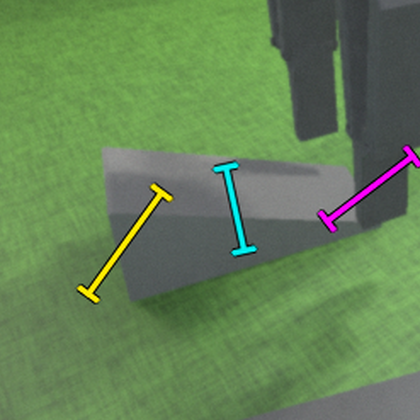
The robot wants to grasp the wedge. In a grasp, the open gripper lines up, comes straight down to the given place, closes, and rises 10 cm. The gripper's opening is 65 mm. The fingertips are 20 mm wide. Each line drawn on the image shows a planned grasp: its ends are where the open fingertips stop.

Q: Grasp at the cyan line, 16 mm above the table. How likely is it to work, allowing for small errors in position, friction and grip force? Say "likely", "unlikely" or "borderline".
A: likely
